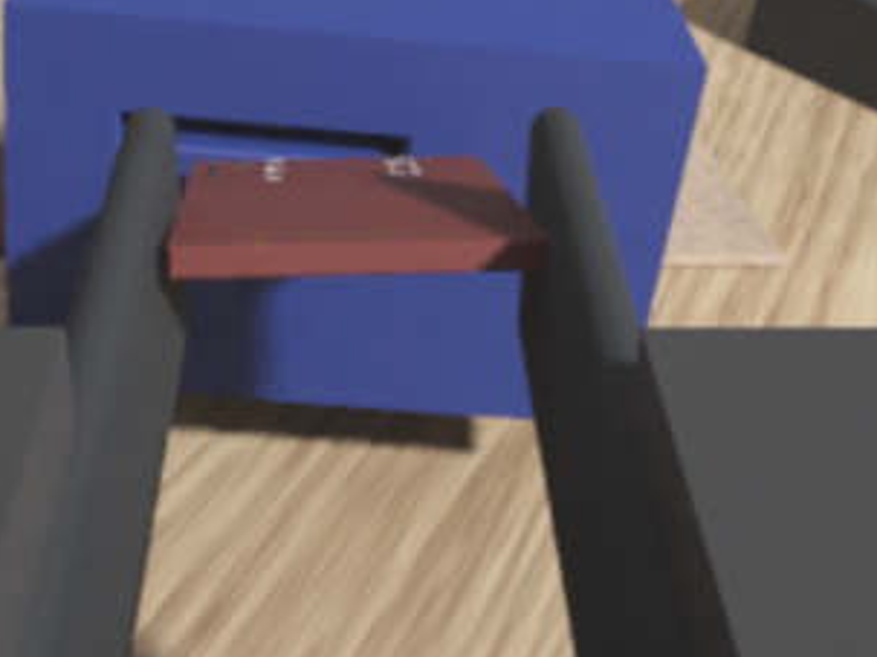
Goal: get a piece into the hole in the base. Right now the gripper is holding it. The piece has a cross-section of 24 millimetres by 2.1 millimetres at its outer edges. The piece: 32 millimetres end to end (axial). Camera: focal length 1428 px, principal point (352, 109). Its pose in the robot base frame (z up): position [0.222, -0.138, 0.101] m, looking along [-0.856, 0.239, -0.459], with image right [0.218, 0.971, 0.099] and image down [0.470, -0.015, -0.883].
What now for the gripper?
Swing the piece's tail end 20.1 deg farther from the camera, pivoting on its leading end. Roll it 5.7 deg clockwise, as seen from its tail end. Shift the piece 0.65 cm left and 0.12 cm closer to the camera. Then guide it straight in.

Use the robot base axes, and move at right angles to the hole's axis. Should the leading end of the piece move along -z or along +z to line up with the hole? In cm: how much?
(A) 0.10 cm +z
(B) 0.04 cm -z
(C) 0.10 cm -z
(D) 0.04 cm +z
A

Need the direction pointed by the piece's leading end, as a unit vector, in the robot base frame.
[-0.92, 0.18, -0.34]

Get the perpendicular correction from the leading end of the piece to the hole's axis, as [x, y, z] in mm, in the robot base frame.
[-1.4, -6.3, 1.0]

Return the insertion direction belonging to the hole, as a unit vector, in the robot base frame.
[-0.98, 0.22, 0.00]
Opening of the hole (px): (262, 141)
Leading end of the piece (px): (336, 170)
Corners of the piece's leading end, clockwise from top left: (194, 161), (477, 155), (477, 179), (194, 185)
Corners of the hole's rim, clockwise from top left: (119, 114), (407, 140), (403, 167), (118, 142)
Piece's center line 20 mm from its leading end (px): (349, 219)
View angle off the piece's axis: 10.3 deg
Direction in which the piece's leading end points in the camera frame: [-0.06, -0.13, 0.99]
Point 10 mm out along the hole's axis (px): (255, 201)
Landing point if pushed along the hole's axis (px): (337, 158)
